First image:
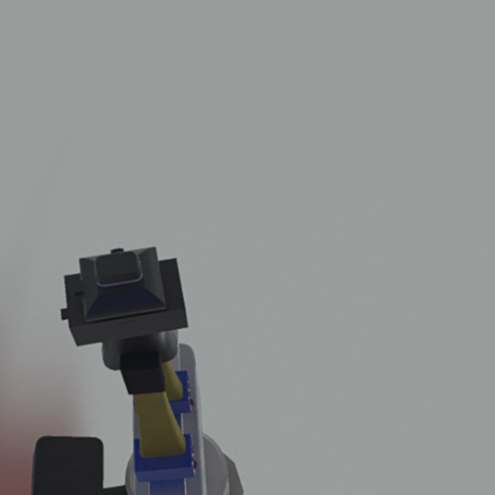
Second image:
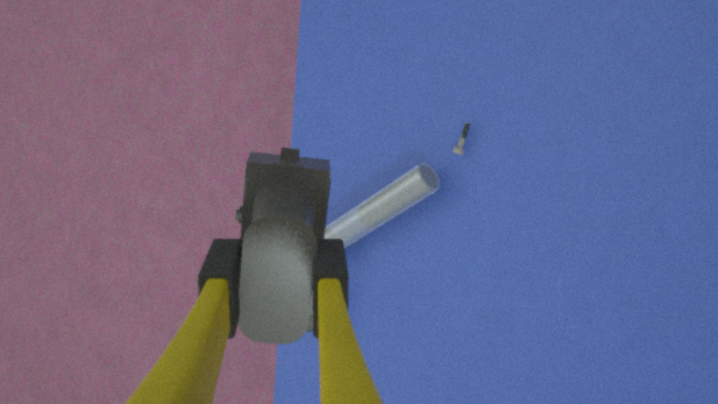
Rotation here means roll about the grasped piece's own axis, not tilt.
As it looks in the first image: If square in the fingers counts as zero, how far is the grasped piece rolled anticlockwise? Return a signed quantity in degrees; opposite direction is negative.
6.0
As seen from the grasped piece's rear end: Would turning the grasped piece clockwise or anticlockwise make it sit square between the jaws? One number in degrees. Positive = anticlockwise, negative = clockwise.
6.0
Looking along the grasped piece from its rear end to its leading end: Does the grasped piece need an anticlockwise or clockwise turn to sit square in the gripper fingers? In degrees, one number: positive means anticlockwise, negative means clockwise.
6.0
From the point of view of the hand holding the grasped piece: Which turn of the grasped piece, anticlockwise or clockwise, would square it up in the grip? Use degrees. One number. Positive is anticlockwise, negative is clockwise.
6.0
